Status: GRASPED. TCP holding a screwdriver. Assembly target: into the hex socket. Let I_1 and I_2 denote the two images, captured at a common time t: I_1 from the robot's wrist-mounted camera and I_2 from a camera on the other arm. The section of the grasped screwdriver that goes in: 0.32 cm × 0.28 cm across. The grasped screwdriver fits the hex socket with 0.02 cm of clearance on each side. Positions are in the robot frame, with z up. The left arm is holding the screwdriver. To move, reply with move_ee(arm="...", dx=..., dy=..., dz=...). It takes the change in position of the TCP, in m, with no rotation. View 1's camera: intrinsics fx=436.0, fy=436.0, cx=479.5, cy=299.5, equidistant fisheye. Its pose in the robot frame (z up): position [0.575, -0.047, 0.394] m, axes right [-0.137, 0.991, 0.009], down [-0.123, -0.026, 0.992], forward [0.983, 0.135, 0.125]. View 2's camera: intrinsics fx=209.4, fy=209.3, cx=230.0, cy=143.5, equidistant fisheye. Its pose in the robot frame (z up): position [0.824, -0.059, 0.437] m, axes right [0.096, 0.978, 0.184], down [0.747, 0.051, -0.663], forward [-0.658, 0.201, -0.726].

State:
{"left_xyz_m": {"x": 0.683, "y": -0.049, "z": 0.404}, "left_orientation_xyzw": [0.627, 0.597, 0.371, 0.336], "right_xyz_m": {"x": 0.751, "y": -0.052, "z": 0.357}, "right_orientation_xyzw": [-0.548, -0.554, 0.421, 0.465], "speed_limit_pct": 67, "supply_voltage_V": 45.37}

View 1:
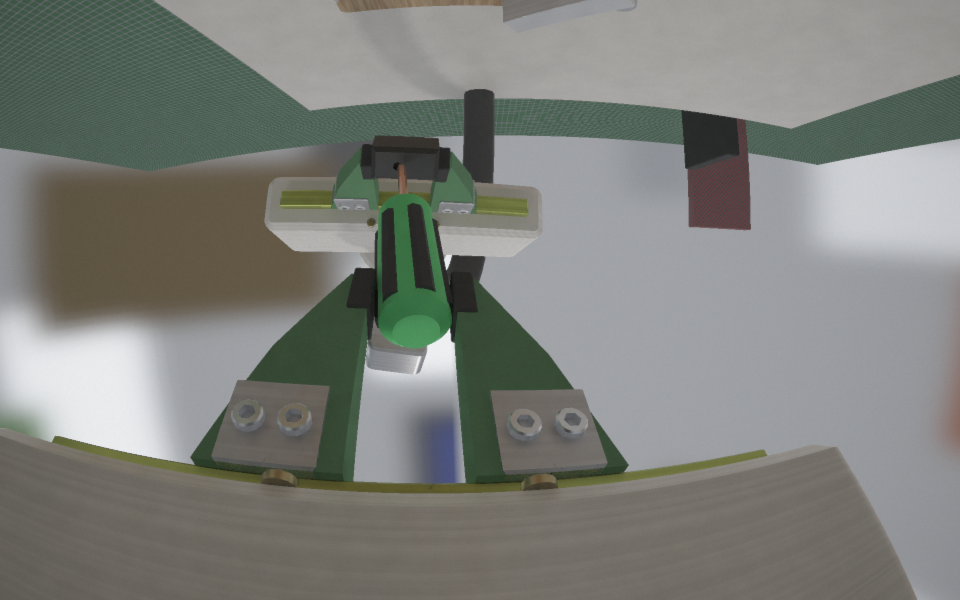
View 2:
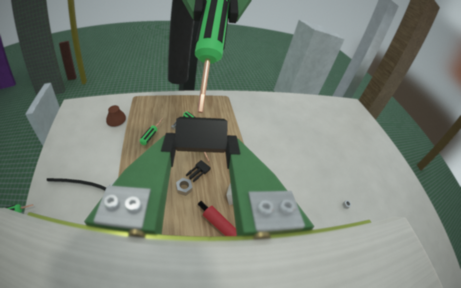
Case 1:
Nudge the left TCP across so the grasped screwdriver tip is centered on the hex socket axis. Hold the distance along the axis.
move_ee(arm="left", dx=0.001, dy=-0.002, dz=0.001)
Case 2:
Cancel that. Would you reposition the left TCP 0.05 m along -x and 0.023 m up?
move_ee(arm="left", dx=-0.050, dy=0.000, dz=0.023)
